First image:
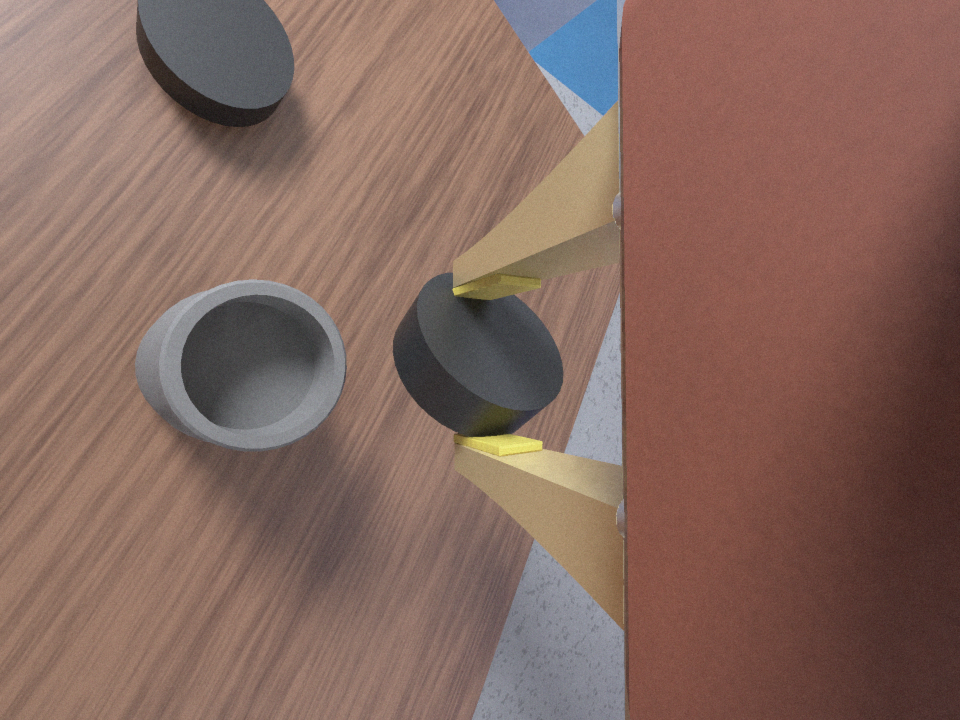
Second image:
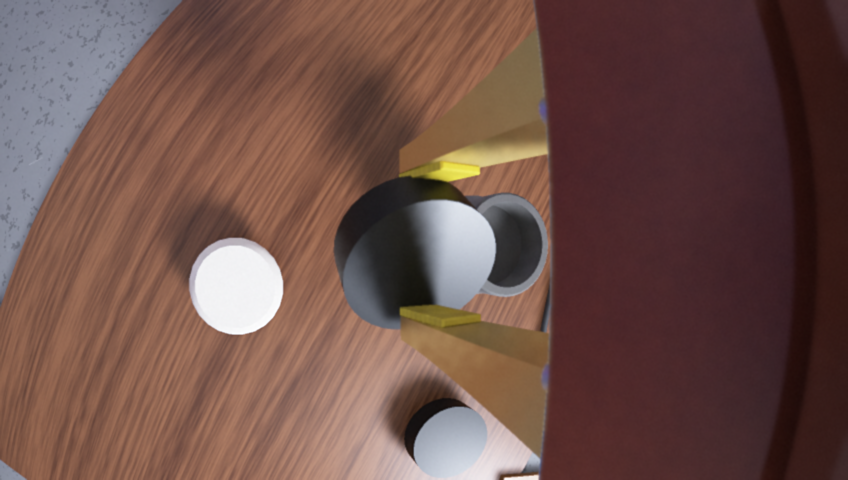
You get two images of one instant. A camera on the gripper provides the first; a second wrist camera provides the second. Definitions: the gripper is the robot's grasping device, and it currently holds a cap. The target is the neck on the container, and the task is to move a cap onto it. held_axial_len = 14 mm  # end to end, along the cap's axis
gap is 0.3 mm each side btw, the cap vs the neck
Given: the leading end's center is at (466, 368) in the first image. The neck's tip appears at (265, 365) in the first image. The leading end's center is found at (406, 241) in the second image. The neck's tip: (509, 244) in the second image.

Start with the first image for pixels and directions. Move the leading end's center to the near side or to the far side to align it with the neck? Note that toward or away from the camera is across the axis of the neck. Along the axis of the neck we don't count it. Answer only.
Near side
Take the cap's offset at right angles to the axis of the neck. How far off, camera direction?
44.8 mm too far from the camera.
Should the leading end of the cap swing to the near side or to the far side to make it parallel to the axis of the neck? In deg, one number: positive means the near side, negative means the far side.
1
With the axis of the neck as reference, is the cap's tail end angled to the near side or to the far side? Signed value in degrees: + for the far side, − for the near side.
-1
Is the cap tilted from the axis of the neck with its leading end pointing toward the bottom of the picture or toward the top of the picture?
Down
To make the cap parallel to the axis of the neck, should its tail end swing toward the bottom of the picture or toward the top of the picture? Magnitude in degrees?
Down, 34°
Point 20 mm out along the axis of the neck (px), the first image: (294, 364)
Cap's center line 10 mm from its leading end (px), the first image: (486, 345)
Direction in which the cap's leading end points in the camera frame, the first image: [-0.52, 0.57, 0.64]
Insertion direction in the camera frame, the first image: [-0.64, 0.01, 0.77]
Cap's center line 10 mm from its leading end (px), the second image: (418, 262)
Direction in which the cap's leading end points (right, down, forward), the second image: [-0.34, -0.55, 0.77]
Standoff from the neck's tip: 14.9 mm
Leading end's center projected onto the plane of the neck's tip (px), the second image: (390, 242)
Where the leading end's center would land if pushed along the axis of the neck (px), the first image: (434, 368)
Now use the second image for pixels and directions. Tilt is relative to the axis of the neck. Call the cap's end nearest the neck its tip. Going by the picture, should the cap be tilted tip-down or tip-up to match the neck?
tip-down
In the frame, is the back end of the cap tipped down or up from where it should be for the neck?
down
